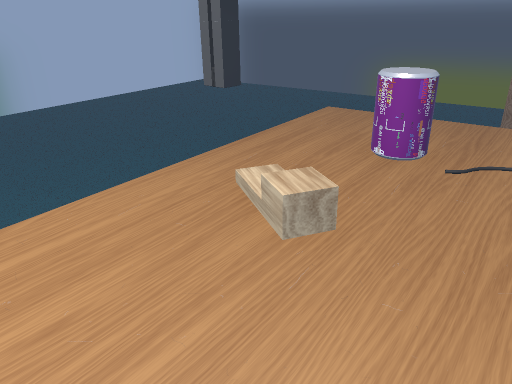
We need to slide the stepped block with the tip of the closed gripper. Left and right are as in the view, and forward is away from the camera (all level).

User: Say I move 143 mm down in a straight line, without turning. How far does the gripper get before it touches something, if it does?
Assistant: About 128 mm
